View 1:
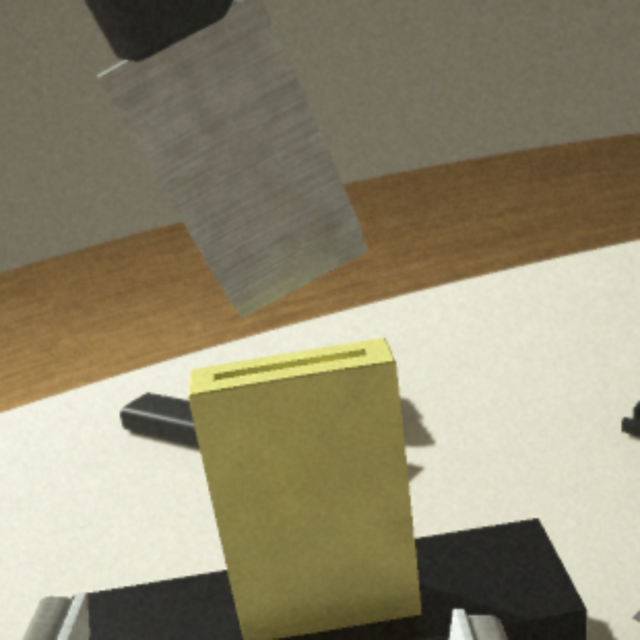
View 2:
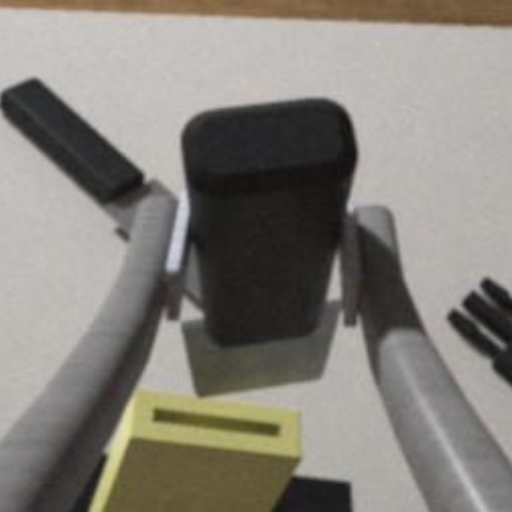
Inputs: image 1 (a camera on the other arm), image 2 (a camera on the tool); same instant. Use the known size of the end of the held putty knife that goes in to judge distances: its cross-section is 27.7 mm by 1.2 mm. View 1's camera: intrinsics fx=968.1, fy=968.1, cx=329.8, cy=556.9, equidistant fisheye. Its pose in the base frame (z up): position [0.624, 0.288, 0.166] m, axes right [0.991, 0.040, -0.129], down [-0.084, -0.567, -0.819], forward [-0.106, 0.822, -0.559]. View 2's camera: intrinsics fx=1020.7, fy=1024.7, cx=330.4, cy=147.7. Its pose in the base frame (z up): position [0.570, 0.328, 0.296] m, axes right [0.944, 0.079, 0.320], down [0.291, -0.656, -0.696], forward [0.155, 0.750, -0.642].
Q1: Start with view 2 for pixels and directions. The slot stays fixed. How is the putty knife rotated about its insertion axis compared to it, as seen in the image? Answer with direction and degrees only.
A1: counterclockwise 11 degrees

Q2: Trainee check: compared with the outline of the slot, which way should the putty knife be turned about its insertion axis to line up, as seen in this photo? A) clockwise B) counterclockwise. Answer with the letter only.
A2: A

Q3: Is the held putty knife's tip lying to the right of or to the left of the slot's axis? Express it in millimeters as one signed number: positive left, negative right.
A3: -5

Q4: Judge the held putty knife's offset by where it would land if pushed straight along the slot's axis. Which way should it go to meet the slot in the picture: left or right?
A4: Left

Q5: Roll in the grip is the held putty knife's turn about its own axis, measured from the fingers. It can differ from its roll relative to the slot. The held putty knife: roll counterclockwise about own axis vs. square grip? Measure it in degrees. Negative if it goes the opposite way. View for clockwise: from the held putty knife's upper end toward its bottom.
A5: 11

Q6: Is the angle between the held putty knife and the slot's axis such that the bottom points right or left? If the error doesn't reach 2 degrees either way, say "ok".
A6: right

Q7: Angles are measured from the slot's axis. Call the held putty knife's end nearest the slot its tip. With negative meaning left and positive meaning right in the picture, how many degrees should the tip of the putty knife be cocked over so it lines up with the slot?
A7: -6°

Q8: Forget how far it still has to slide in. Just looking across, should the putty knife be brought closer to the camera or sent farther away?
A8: closer

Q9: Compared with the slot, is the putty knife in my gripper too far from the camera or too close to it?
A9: It's too far from the camera.

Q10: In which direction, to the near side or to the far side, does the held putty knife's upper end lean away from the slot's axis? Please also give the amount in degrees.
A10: 25 degrees to the near side

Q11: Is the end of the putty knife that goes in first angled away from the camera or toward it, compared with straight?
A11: away

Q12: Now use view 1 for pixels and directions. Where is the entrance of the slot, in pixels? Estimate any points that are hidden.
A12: [289, 364]

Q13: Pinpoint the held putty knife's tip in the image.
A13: [304, 283]

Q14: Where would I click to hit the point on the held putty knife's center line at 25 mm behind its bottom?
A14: [254, 182]

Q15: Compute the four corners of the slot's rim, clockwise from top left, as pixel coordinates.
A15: [213, 373], [365, 348], [367, 355], [213, 380]

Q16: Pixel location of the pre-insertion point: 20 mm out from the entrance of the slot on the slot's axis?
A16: [273, 267]

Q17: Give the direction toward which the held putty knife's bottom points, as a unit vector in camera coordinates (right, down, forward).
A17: [0.33, 0.51, 0.80]

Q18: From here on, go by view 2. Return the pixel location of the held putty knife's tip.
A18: [259, 387]

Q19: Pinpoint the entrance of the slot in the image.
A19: [218, 422]

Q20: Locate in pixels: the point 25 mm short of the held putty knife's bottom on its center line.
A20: [260, 359]

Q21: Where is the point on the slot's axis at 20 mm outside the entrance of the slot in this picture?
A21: [241, 374]

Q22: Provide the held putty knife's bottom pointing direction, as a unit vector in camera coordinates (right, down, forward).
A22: [-0.07, 0.43, 0.90]

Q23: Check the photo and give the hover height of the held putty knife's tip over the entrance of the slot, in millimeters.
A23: 16

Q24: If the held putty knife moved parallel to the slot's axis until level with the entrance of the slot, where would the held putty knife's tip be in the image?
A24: [240, 425]

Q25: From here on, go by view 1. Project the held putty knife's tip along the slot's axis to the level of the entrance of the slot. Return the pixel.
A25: [316, 359]
